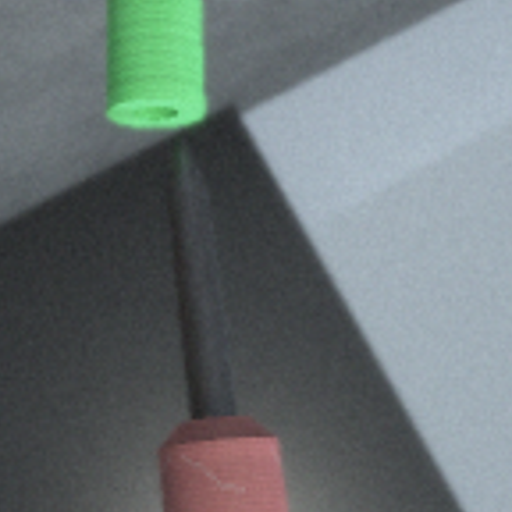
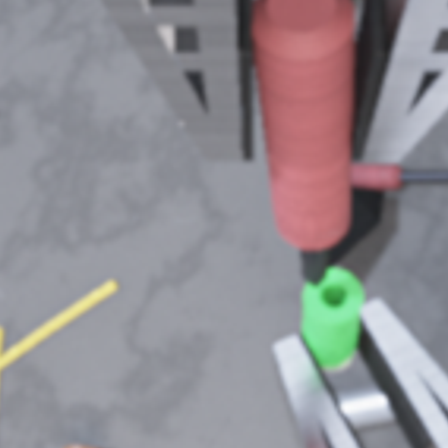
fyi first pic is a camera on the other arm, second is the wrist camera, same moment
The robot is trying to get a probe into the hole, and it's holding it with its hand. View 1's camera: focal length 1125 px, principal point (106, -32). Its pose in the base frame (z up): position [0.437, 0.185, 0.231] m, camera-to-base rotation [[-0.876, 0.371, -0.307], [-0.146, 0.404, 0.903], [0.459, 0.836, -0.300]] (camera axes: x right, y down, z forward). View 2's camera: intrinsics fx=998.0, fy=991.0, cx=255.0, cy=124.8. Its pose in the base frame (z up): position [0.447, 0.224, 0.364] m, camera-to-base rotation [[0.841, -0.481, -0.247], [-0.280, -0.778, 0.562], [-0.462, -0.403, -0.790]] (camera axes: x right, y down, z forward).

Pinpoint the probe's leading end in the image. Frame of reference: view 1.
(179, 135)
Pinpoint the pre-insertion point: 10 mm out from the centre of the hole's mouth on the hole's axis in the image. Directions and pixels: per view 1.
(157, 212)
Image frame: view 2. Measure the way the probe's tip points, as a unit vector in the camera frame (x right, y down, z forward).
[0.07, 0.50, 0.86]
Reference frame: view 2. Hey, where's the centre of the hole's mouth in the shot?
(333, 295)
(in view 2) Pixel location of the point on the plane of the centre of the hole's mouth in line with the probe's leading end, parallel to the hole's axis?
(315, 291)
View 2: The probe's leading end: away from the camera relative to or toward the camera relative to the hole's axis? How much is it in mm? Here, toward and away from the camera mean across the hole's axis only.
0 mm
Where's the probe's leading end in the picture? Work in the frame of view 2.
(315, 287)
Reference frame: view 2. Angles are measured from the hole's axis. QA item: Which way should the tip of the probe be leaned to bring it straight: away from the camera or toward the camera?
The tip should be leaned 6° toward the camera.
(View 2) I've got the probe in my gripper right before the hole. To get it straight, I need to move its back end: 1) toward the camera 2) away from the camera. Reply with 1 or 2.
2
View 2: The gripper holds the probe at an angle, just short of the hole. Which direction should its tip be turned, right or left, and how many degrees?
Left, 2 degrees
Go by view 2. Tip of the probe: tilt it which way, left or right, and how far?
2° to the left
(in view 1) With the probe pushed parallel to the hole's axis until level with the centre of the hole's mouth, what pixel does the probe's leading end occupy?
(178, 119)
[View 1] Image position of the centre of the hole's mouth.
(155, 113)
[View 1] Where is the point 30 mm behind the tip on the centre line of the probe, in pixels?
(218, 451)
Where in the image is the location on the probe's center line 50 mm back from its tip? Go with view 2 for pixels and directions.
(308, 146)
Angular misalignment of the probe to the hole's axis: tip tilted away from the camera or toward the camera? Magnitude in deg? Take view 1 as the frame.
Away, 3°
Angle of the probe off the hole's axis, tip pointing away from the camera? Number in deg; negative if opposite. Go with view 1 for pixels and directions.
+3
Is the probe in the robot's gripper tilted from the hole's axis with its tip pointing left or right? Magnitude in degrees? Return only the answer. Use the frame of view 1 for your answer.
Left, 5°
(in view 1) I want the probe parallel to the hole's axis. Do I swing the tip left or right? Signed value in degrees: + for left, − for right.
-5
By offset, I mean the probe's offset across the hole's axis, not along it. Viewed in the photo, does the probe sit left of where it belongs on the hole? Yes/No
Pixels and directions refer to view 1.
No
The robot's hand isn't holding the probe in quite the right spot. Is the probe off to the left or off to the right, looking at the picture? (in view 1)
It's off to the right.
